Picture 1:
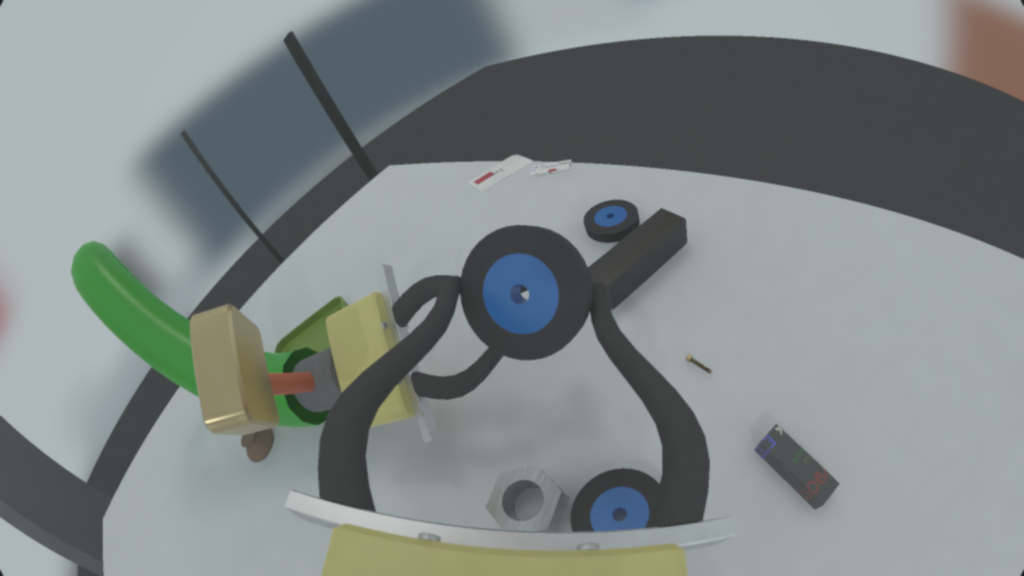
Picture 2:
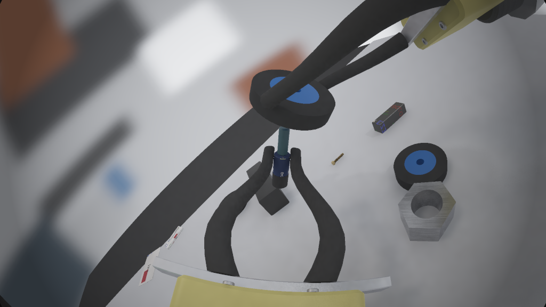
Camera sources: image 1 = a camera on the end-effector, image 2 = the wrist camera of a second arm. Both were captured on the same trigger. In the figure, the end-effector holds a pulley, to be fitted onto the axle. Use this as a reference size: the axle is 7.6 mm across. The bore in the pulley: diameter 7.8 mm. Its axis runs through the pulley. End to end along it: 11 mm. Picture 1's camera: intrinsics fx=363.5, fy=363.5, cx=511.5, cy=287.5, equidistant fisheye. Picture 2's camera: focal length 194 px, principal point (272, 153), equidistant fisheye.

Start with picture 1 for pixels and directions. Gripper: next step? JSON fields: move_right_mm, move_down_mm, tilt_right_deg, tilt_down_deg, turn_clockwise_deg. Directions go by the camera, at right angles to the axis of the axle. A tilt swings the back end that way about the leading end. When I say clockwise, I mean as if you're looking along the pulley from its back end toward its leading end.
{"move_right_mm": 1.6, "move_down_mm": -3.1, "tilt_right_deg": 14, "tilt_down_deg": -16, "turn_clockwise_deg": 0}
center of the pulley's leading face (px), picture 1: (529, 290)
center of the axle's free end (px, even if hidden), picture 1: (537, 290)
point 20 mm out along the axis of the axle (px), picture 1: (532, 281)
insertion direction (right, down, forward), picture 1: [0.16, 0.17, 0.97]
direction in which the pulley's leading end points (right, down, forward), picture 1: [0.39, -0.13, 0.91]
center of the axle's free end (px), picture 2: (284, 127)
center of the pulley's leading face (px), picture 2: (290, 103)
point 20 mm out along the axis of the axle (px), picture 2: (286, 98)
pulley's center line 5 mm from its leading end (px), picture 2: (292, 96)
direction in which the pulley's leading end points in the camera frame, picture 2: [-0.21, 0.65, 0.73]
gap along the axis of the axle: 0.0178 m
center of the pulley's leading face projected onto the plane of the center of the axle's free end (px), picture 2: (288, 128)
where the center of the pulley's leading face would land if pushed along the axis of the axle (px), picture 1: (533, 296)
